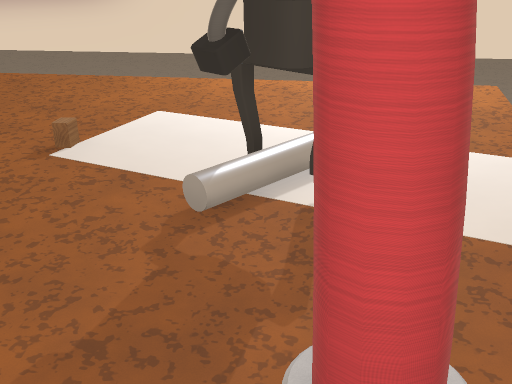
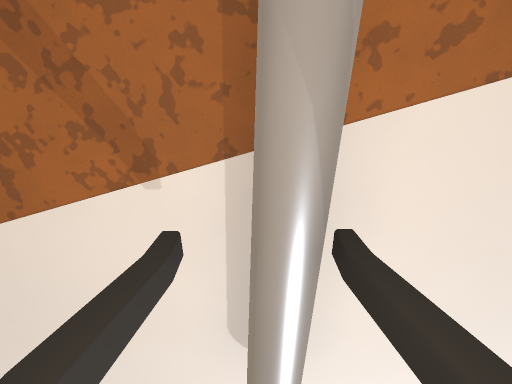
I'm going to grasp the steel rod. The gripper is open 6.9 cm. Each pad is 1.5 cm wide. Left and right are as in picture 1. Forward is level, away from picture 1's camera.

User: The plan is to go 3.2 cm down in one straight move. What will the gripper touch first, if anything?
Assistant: The table
